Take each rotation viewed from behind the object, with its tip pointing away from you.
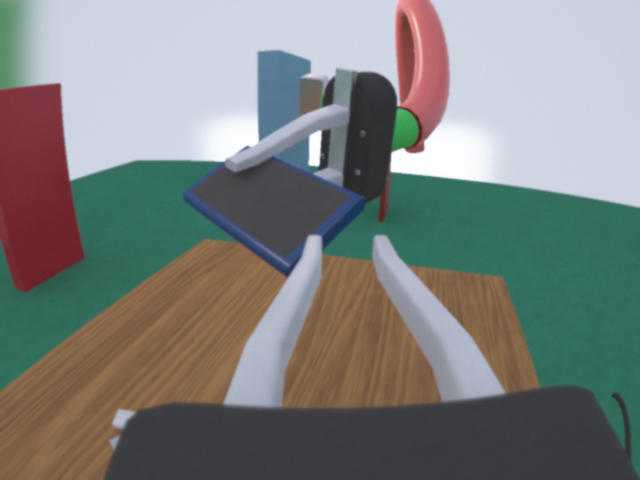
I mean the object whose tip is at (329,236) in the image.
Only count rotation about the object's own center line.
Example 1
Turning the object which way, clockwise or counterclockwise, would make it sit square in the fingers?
counterclockwise

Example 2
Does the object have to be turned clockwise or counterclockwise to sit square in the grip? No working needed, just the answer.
counterclockwise
